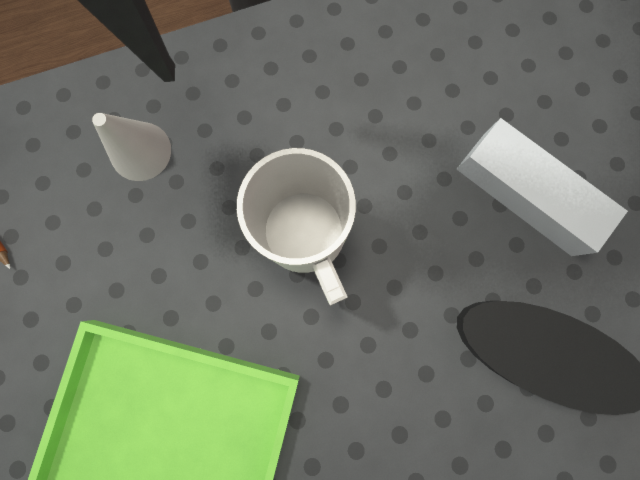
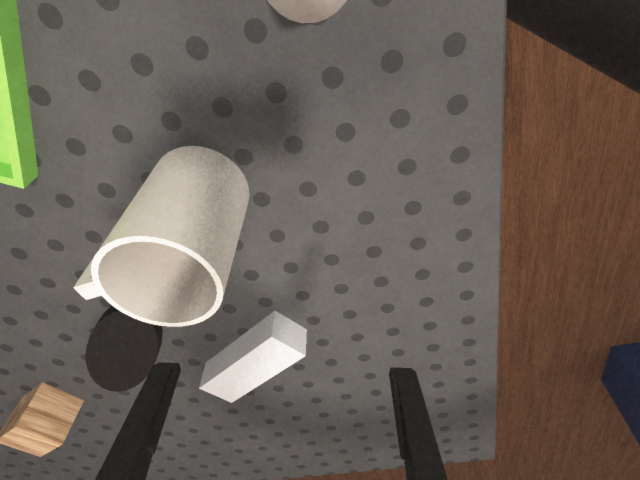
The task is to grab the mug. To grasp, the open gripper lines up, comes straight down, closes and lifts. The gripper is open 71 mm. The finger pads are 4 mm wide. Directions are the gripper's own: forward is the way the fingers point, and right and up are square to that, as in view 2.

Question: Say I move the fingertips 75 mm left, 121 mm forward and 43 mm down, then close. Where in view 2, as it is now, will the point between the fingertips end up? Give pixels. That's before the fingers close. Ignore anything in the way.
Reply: (185, 238)

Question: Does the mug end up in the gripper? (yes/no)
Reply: no

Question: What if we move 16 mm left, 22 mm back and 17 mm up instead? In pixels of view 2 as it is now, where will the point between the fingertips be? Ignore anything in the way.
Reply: (217, 401)

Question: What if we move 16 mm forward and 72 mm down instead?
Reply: (293, 424)

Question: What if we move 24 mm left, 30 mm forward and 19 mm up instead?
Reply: (223, 266)

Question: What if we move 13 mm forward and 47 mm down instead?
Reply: (290, 403)

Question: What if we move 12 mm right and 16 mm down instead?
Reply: (318, 392)

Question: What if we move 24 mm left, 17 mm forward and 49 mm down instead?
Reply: (238, 395)

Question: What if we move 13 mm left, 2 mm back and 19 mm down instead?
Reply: (250, 402)

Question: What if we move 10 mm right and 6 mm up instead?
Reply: (313, 358)
